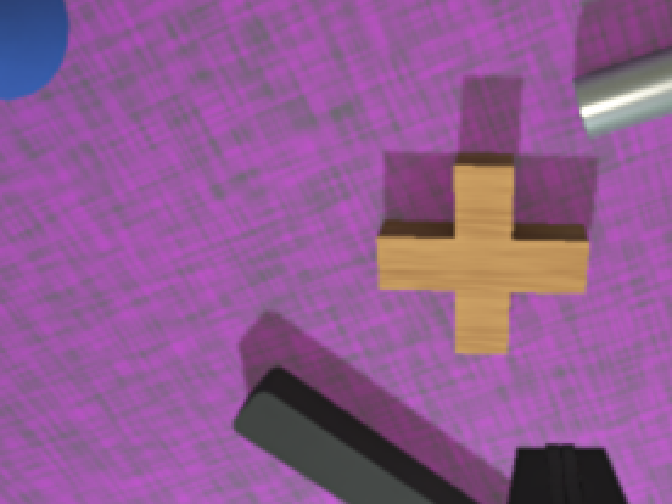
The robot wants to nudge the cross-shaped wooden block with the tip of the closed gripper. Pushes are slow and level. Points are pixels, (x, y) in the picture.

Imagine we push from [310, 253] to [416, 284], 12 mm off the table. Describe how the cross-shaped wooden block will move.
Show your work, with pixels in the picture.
In the picture, it goes mostly right.
The center of mass is at [483, 256].
The push's line passes below the center of mass.
Pushing right, below the center of mass, turns it counterclockwise.
Answer: It slides, and turns counterclockwise by about 10° (seen from above).
